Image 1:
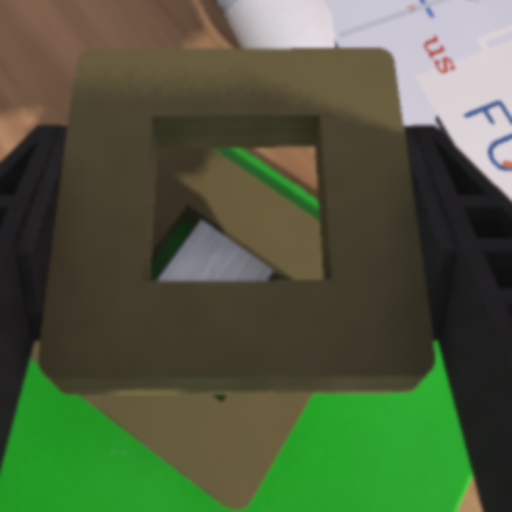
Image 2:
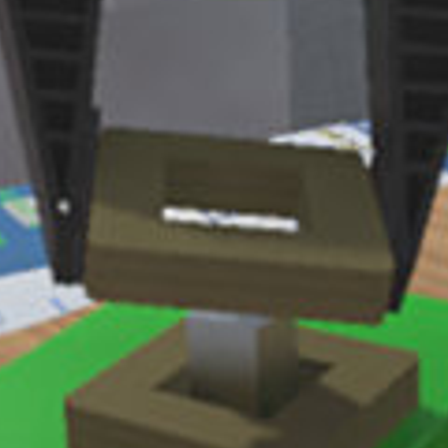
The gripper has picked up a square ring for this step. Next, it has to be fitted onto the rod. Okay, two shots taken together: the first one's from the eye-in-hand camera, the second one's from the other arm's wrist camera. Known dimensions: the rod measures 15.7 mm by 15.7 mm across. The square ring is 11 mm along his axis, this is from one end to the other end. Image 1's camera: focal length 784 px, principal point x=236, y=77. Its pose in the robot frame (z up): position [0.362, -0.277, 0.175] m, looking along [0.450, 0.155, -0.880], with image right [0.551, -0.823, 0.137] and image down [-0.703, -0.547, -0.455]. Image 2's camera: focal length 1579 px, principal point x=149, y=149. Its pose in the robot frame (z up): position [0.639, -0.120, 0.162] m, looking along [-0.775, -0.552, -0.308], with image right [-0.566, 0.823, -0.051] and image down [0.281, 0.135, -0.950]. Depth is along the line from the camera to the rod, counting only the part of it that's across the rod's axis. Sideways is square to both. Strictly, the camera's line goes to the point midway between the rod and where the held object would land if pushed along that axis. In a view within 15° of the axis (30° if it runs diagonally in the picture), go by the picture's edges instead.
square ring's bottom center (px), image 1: x=236, y=221
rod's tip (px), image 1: x=212, y=280
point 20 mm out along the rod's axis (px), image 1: x=227, y=251
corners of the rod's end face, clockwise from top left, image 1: x=201, y=220, x=273, y=270, x=224, y=345, x=149, y=291
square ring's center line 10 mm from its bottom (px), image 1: x=235, y=195
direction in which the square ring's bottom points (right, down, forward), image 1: [0.01, 0.54, 0.84]
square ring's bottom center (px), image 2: x=229, y=245
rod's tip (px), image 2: x=241, y=307
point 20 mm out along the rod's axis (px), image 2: x=238, y=212
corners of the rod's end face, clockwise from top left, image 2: x=186, y=314, x=228, y=286, x=296, y=300, x=255, y=330
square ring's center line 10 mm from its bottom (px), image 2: x=235, y=198
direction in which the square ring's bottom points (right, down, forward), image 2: [-0.09, 0.91, 0.40]
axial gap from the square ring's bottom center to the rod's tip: 15.6 mm
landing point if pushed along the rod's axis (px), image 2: x=232, y=320
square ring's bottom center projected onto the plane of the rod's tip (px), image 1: x=224, y=246
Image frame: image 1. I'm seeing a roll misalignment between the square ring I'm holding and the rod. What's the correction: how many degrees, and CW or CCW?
34° CW
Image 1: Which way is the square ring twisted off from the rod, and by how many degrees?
Counterclockwise, 34°
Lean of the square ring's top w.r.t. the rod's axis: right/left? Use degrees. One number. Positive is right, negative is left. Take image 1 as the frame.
-10
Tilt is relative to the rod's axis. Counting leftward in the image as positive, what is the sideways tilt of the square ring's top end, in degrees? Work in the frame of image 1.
10°
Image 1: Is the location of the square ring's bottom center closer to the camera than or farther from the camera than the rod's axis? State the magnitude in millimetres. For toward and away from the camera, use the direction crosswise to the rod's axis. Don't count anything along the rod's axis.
farther, 6.4 mm
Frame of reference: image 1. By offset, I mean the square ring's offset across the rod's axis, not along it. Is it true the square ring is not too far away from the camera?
No
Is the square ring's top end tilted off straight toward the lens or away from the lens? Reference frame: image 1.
Away from the lens, 2 degrees.
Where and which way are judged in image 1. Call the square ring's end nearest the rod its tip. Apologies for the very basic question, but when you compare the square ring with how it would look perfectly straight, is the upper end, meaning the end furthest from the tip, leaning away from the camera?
Yes
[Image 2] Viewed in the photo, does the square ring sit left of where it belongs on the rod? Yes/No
Yes
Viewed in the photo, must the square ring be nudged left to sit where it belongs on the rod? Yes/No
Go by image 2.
No
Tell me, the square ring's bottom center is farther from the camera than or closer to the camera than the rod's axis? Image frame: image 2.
closer
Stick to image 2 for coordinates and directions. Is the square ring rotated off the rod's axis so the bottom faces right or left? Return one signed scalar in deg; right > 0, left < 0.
-8
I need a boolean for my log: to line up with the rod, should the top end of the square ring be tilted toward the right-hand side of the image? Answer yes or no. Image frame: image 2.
no
